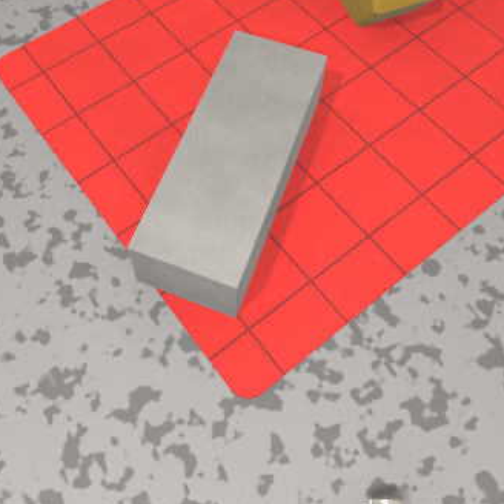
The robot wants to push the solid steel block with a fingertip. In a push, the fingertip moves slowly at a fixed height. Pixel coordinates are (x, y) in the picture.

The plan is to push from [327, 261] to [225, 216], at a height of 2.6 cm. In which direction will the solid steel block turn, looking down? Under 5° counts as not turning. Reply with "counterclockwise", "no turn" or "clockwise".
clockwise
